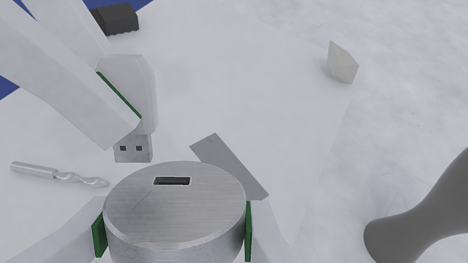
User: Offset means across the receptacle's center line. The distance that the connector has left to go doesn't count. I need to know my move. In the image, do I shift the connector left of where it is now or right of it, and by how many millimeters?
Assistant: Right of it, 12 mm
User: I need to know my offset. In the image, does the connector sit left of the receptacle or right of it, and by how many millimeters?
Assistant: Left of it, 12 mm
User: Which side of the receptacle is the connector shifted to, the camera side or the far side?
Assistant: The far side, 4 mm.
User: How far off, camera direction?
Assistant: 4 mm too far from the camera.
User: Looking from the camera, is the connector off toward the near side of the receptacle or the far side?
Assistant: Far side
